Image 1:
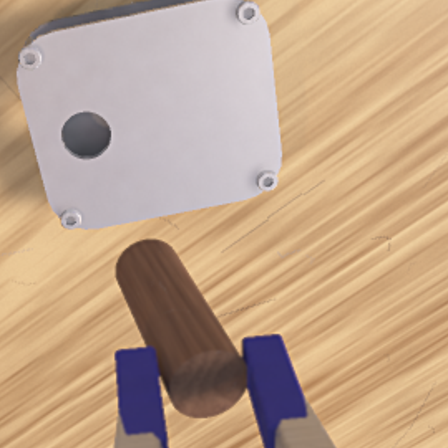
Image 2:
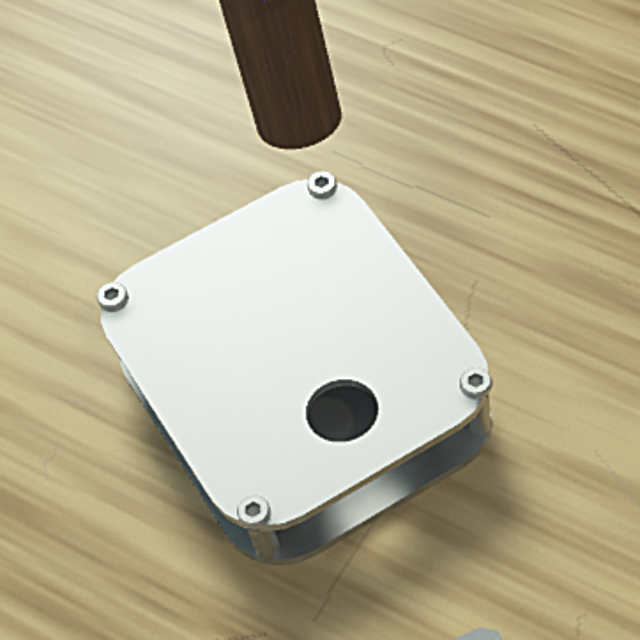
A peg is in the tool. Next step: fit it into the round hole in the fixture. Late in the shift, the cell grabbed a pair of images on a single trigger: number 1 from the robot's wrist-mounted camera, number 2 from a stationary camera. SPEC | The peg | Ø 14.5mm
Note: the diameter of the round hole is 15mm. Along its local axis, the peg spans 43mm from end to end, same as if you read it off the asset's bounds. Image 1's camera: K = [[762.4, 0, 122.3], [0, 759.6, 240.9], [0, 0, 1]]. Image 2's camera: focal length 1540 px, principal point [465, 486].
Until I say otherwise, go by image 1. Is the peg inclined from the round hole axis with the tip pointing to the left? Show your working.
Tip at [146, 268]
30 mm back along its center line: [187, 343]
If it were straight, that would be at [159, 346]
The difference has a component of 28.2 px to the right
At about 5.37 px/mm, that's 28.2 / 5.37 = 5.3 mm
Its rear end leans asin(5.3 / 30) = 10° that way, so its tip points to the left
Final answer: Yes
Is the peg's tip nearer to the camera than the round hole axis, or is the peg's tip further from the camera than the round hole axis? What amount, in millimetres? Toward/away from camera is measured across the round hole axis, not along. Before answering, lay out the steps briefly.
Image 1: tip at [146, 268], round hole at [86, 135]
Image 2: tip at [299, 120], round hole at [342, 410]
Let g be the gap along the axis, d the offset away from image 1's camera, and s the offset to the right in image 1
s ≈ 12.2 mm
In image 1 it looks 29.2 mm out along the axis: 0.33 g + 0.94 d - 0.08 s = 29.2
In image 2 it looks 48.5 mm out along the axis: 0.53 g + 0.18 d + 0.83 s = 48.5
Solving: g = 69.8 mm, d = 7.6 mm
Final answer: 7.6 mm further
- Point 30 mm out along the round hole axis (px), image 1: [87, 174]
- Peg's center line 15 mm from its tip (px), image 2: [279, 45]
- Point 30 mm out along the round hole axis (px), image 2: [321, 326]
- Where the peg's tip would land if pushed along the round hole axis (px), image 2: [350, 351]
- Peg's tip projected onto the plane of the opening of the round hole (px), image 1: [128, 155]
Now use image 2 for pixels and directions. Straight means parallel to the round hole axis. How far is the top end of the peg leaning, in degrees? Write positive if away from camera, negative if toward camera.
+10°
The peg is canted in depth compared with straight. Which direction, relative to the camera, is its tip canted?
Toward the camera
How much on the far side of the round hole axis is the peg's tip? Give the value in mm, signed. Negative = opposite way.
13.5
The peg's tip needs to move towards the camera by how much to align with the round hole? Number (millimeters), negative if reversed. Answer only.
13.5
